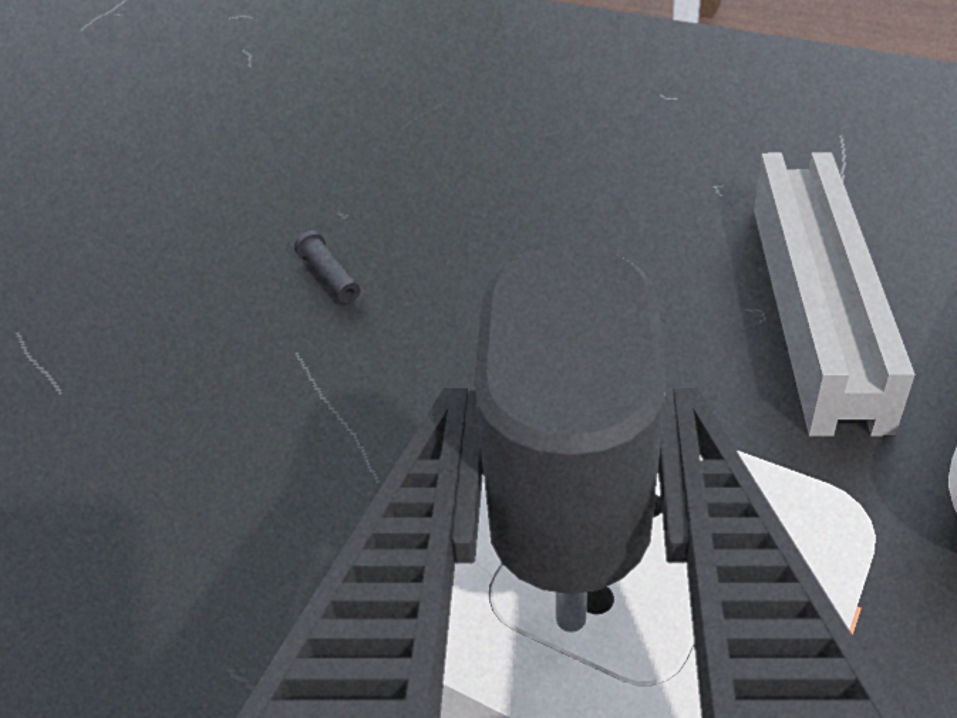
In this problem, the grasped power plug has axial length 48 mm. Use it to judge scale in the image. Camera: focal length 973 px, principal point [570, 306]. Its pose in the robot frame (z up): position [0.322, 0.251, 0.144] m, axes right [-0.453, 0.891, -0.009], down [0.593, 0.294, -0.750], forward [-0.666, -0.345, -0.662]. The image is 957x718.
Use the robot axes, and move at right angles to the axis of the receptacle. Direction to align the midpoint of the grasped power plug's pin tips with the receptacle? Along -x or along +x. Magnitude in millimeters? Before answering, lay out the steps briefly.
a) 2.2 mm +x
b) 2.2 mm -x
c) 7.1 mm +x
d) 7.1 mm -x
Move right ≈ 7.9 mm, along [-0.42, 0.91, 0.00]
Move to the far side ≈ 4.2 mm, along [-0.91, -0.42, 0.00]
x: 7.9 × -0.42 + 4.2 × -0.91 = -7.1 mm
Answer: d

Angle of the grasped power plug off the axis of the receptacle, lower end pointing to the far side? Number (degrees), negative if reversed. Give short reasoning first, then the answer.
If it were straight, the grasped power plug would be seen about 34° from end-on
It's seen about 33° from end-on
Its tail end leans 34 - 33 = 1° to the near side, so its lower end points to the far side
Answer: 1

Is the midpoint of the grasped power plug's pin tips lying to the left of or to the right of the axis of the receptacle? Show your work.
Lower end at [571, 561], receptacle at [623, 549]
Gap along the axis ≈ 2.7 mm
Pushed straight in, it lands at [571, 572]
Its miss has a component of 51.6 px left
Scale that way ≈ 6.55 px/mm
Offset = 51.6 / 6.55 = 7.9 mm
Answer: left

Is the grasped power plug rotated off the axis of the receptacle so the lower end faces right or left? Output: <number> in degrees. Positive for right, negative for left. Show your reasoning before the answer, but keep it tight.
Lower end at [571, 561]
30 mm back along its center line: [570, 431]
If it were straight, that would be at [569, 427]
The difference has a component of 1.7 px right
At about 7.76 px/mm, that's 1.7 / 7.76 = 0.2 mm
Its tail end leans asin(0.2 / 30) = 0° that way
Answer: 0

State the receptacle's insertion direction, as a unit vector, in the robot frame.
[0.00, 0.00, -1.00]

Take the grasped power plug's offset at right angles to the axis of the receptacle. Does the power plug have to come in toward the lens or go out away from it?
out

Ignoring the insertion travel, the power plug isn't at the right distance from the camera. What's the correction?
Move it farther from the camera.

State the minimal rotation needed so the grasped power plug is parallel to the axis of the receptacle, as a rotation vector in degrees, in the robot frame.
[1, -1, 0]

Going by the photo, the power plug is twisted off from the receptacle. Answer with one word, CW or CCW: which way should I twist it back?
CW

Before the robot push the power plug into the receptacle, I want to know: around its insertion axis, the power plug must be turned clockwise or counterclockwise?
Clockwise
